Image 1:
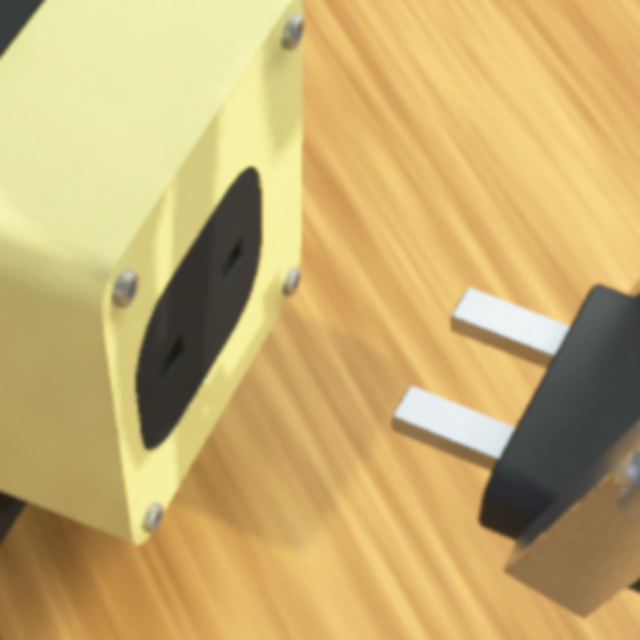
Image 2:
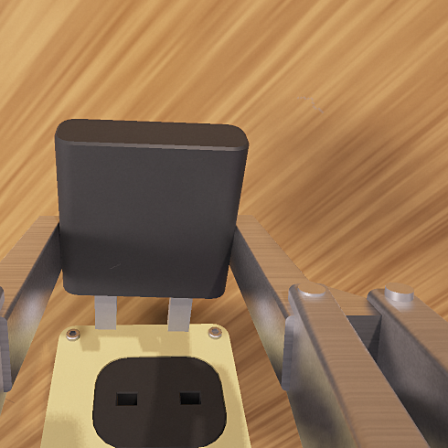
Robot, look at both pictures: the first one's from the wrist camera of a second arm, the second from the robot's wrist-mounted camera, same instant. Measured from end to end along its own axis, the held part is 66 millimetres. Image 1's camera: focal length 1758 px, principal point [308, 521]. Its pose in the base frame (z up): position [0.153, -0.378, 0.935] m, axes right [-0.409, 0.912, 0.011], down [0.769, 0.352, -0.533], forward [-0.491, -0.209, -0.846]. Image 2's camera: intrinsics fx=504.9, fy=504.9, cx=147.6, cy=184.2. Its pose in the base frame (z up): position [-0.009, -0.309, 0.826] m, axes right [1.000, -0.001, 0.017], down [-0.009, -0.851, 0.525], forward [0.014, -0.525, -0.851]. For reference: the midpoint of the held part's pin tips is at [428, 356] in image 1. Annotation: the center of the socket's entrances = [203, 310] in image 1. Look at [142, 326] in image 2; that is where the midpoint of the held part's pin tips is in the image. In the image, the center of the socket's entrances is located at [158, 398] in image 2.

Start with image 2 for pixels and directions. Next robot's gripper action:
Swing the held part's back end 2 degrees to the left, pivoting on its tip. Shift the held part 5.6 mm to the right and 1.2 mm further from the camera. Then guide it straight in.
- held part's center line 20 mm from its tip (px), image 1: [547, 404]
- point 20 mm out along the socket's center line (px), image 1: [317, 351]
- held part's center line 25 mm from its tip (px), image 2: [145, 263]
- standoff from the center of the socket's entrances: 36.5 mm
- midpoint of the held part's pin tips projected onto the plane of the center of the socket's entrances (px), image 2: [142, 401]
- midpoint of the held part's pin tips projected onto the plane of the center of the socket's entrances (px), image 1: [218, 281]
